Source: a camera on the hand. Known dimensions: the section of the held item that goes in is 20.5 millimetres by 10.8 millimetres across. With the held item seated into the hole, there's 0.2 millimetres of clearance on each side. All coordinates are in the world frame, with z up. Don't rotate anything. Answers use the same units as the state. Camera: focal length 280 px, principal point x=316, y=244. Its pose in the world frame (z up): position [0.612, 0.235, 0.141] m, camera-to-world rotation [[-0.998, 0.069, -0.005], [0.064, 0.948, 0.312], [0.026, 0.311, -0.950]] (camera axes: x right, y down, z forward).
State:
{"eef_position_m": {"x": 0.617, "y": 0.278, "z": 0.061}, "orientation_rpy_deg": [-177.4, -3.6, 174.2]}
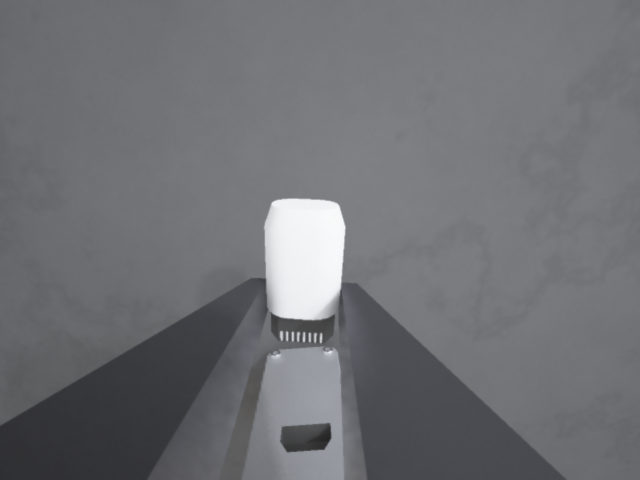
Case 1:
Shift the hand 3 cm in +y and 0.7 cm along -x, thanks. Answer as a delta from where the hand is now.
{"x": -0.007, "y": 0.030, "z": 0.000}
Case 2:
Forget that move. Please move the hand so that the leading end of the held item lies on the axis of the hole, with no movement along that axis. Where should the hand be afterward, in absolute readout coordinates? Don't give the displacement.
{"x": 0.620, "y": 0.278, "z": 0.057}
